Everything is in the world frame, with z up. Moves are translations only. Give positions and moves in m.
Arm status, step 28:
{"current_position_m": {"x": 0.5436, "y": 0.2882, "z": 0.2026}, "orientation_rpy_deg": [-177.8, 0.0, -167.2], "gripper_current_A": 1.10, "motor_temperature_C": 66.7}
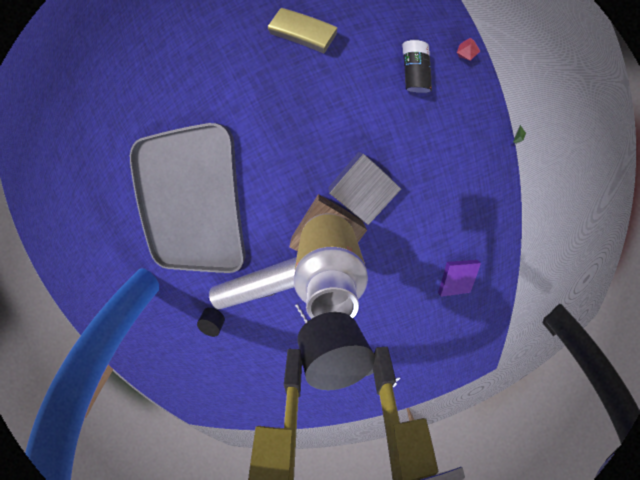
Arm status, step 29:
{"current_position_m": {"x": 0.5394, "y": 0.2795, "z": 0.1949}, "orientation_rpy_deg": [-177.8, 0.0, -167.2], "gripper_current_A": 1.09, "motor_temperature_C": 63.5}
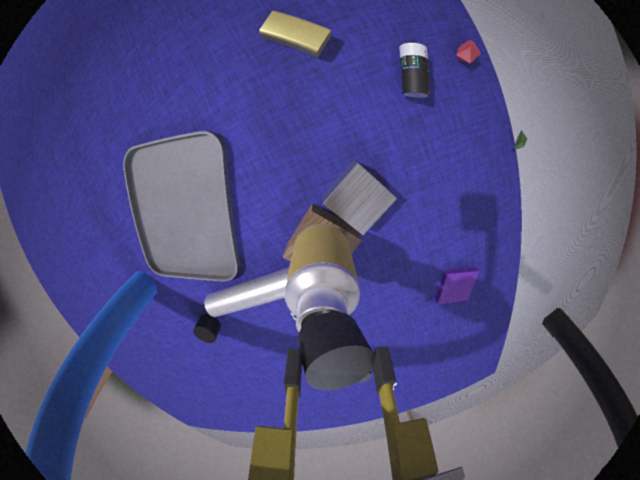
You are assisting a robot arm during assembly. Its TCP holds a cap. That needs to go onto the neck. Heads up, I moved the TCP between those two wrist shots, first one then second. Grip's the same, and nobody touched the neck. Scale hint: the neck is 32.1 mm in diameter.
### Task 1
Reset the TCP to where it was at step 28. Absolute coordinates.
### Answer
{"x": 0.5436, "y": 0.2882, "z": 0.2026}
